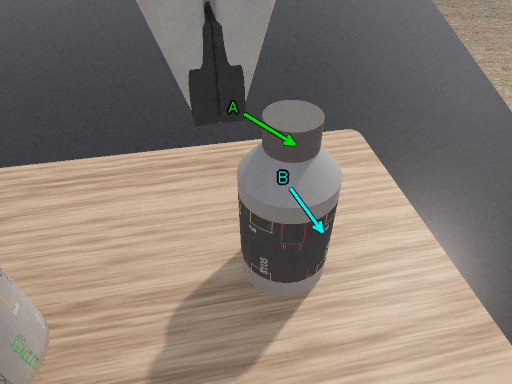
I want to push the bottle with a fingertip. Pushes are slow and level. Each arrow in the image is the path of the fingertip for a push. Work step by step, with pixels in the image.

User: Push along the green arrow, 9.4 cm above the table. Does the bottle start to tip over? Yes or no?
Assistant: Center of mass: (286, 211)
Path: (245, 114) to (293, 143)
The push is 9.4 cm up, and the edge of the base is 2.7 cm past the center of mass.
Tipping takes table friction over about 0.3, and most tables have more.
Answer: Yes
